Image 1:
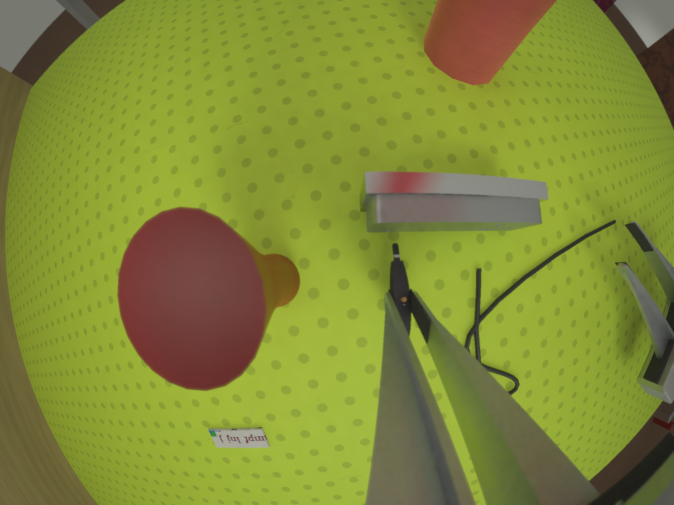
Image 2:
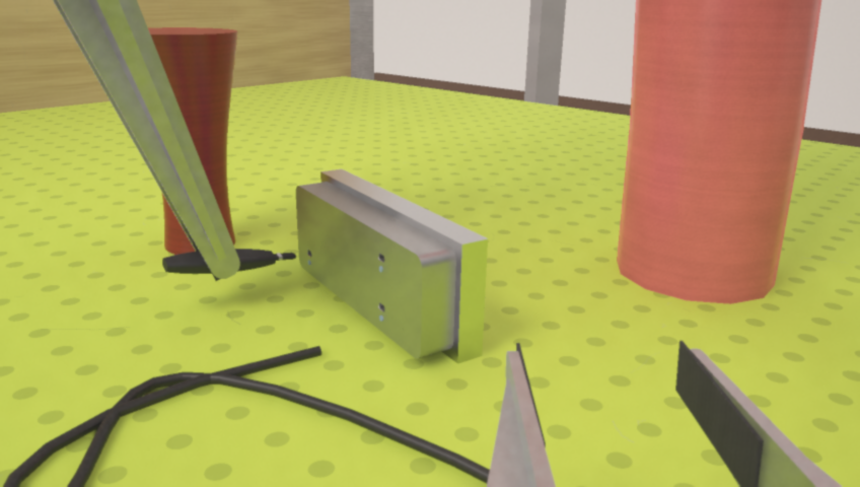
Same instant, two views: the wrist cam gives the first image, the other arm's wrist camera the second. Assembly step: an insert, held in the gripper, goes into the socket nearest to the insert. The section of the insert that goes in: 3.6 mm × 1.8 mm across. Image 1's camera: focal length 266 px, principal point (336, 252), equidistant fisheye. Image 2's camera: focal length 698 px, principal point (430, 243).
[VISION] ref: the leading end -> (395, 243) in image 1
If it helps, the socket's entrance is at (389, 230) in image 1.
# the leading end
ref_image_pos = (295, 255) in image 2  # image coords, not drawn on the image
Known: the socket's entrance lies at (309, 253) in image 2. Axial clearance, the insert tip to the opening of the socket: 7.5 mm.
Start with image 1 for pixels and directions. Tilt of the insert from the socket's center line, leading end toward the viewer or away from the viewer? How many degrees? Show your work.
If it were straight, the insert would be seen about 86° from end-on
It's seen about 79° from end-on
Its rear end leans 86 - 79 = 7° toward the viewer, so its leading end points away from the viewer
=> Away, 7°
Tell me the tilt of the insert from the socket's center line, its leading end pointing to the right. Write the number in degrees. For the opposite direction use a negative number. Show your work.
Leading end at (395, 243)
30 mm back along its center line: (400, 299)
If it were straight, that would be at (396, 298)
The difference has a component of 3.8 px to the right
At about 1.86 px/mm, that's 3.8 / 1.86 = 2.0 mm
Its rear end leans asin(2.0 / 30) = 4° that way, so its leading end points to the left
=> -4
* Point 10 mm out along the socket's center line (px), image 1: (389, 248)
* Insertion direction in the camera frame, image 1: [-0.03, -1.00, 0.04]
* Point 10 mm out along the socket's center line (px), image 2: (286, 257)
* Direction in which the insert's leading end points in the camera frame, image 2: [0.80, -0.06, 0.60]
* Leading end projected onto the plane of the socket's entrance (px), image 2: (312, 252)
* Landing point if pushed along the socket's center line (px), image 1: (394, 229)
